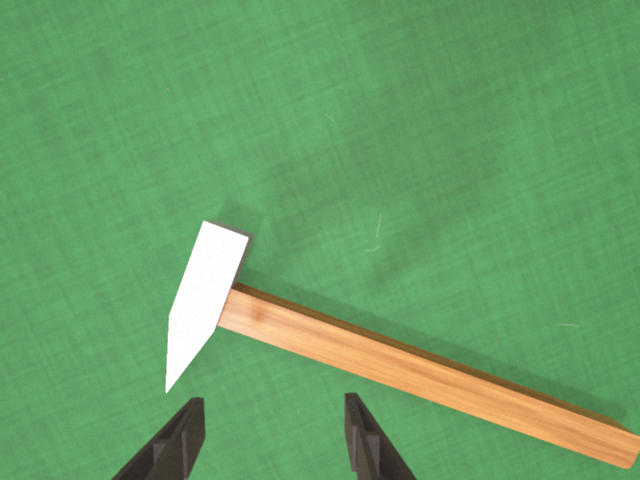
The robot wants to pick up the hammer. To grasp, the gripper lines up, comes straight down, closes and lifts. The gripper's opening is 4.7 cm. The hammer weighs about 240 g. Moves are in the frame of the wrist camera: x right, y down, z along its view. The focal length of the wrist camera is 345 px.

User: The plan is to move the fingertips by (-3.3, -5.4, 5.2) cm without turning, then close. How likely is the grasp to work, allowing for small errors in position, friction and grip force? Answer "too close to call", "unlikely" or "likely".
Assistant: likely

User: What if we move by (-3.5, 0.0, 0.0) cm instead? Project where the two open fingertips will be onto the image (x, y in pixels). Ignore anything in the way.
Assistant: (99, 417) and (240, 412)

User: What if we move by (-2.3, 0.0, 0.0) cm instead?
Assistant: (137, 417) and (278, 412)
